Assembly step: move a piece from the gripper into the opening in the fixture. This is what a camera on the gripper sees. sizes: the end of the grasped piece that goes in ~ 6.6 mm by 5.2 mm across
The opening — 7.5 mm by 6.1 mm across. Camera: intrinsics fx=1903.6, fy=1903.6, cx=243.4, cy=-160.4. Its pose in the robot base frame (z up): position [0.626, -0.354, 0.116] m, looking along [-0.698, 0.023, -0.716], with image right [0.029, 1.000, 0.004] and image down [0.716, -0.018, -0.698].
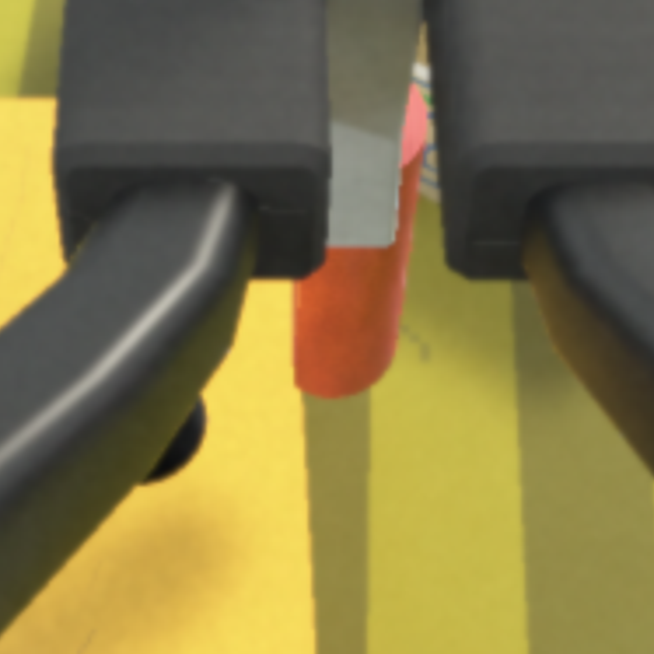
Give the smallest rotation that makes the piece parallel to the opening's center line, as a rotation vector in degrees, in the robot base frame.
[0, -1, 0]
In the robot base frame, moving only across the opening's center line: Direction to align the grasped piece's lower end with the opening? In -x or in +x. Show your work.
Move right ≈ -10.0 mm, along [0.02, 1.00, 0.00]
Move away from the camera ≈ 1.7 mm, along [-1.00, 0.02, 0.00]
x: -10.0 × 0.02 + 1.7 × -1.0 = -1.9 mm
Answer: -x
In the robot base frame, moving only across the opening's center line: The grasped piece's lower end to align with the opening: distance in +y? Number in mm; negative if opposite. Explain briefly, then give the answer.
Move right ≈ -10.0 mm, along [0.02, 1.00, 0.00]
Move away from the camera ≈ 1.7 mm, along [-1.00, 0.02, 0.00]
y: -10.0 × 1.0 + 1.7 × 0.02 = -10.0 mm
Answer: -10.0
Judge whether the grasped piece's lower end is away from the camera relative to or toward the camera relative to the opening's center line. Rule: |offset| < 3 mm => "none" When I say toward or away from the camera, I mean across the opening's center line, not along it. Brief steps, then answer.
Tip at (329, 351), opening at (138, 420)
Gap along the axis ≈ 10.3 mm
Pushed straight in, it lands at (322, 448)
Its miss has a component of 28.5 px toward the camera
Scale that way ≈ 17.22 px/mm
Offset = 28.5 / 17.22 = 1.7 mm
Answer: none
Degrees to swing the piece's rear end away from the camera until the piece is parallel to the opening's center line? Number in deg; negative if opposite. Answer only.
1
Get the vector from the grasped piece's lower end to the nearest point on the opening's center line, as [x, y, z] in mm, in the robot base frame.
[-1.9, -9.9, 0.0]
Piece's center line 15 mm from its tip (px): (343, 184)
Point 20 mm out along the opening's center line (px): (123, 216)
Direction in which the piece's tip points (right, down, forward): [-0.01, 0.69, 0.72]
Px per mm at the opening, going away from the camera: 17.0
